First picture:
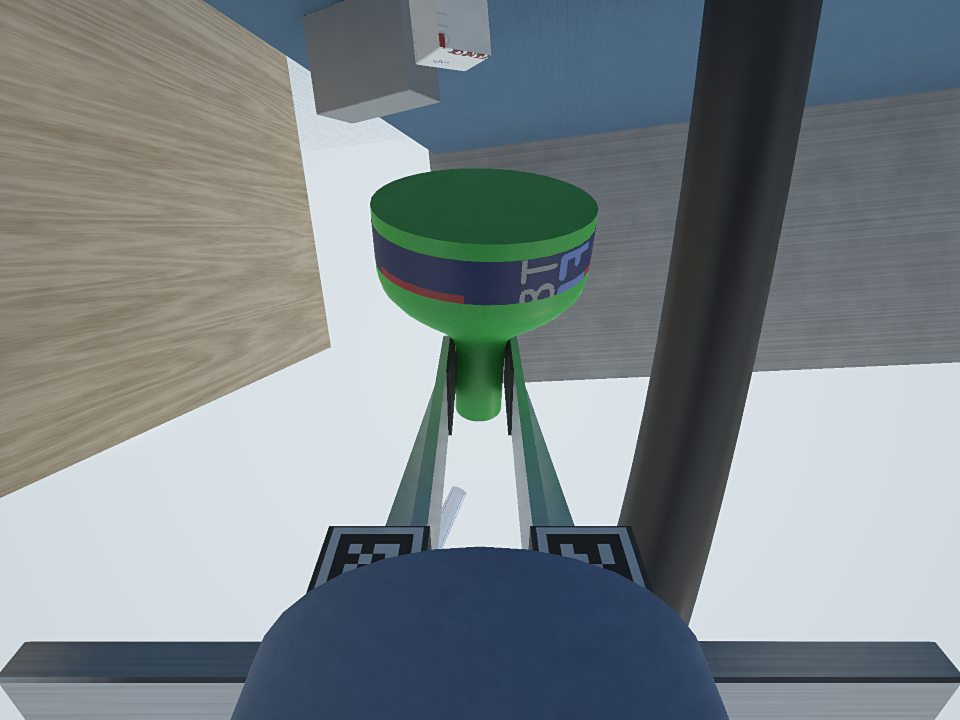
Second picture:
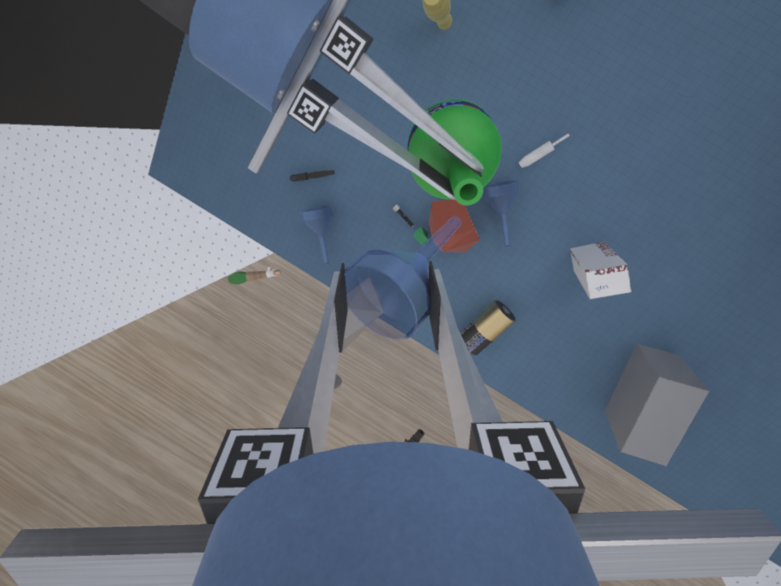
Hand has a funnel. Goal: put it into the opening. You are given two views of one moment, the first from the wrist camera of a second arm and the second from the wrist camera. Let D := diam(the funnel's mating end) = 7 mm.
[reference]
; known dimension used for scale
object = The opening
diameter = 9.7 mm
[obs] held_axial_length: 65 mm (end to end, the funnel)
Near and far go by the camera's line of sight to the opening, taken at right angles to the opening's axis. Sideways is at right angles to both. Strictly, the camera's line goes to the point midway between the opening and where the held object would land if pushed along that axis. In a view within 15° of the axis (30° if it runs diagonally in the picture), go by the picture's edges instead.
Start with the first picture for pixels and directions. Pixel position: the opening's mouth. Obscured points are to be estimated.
(478, 406)

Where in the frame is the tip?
(459, 490)

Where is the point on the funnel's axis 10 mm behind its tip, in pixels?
(447, 515)

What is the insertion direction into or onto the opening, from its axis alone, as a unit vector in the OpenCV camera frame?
[0.02, -0.81, -0.58]

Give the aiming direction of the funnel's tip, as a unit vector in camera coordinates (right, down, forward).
[0.41, -0.90, -0.13]

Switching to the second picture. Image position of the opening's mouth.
(468, 192)

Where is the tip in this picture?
(456, 221)

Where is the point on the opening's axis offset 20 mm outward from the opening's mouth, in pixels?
(475, 210)

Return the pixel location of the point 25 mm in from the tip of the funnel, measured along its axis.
(429, 248)

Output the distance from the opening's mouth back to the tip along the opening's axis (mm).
31.5 mm

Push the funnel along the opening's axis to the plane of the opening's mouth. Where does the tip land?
(447, 191)

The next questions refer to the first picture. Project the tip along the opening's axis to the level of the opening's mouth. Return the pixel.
(459, 424)

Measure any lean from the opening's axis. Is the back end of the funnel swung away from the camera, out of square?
No

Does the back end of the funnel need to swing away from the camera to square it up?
Yes

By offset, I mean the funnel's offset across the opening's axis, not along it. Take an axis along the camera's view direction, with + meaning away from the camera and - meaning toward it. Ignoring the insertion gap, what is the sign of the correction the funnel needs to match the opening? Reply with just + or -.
+

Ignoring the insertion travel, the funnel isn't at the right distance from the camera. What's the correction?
Move it farther from the camera.

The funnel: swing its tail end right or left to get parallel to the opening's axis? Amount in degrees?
Right, 23.0°

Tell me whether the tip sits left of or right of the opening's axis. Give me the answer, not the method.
Left

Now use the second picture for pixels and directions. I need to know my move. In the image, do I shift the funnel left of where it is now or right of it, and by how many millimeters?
Right of it, 10.1 mm
